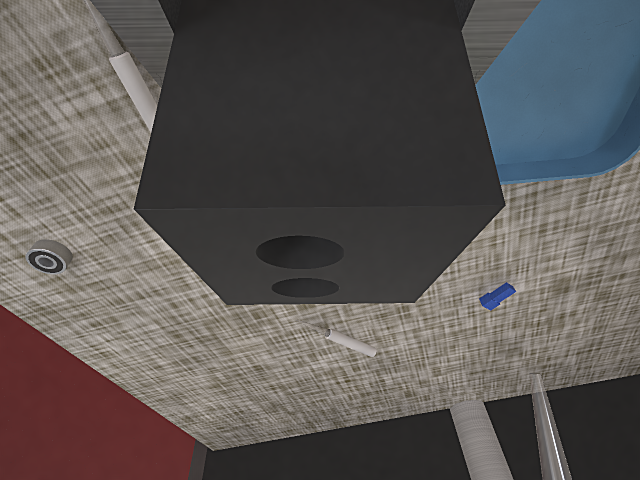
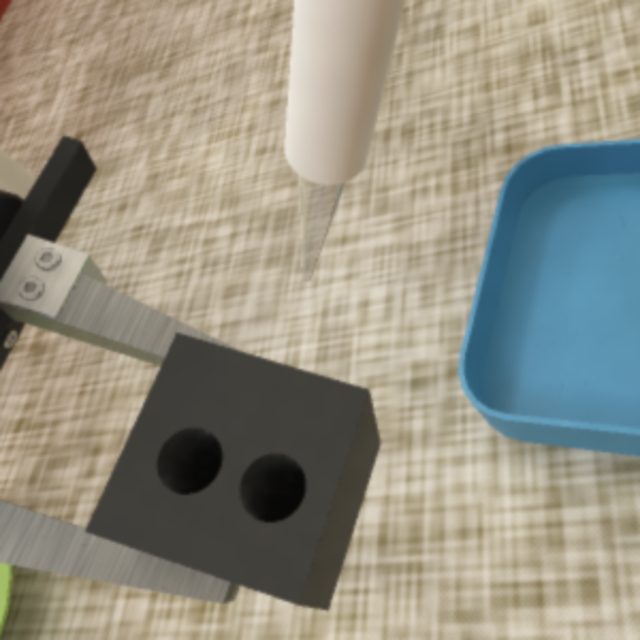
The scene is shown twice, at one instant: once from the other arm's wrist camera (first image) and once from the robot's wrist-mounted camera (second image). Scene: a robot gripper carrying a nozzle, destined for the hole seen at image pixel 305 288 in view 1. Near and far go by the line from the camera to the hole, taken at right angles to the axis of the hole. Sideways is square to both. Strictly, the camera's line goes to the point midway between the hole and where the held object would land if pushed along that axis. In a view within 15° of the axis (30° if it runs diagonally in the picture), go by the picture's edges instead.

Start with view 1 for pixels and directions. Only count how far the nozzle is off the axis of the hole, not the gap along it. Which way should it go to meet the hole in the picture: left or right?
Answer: Left

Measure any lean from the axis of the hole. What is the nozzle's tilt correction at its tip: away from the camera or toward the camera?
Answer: The tip needs 11° away from the camera.

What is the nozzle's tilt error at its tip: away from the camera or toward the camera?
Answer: The tip is off by 11° toward the camera.

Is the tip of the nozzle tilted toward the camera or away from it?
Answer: toward
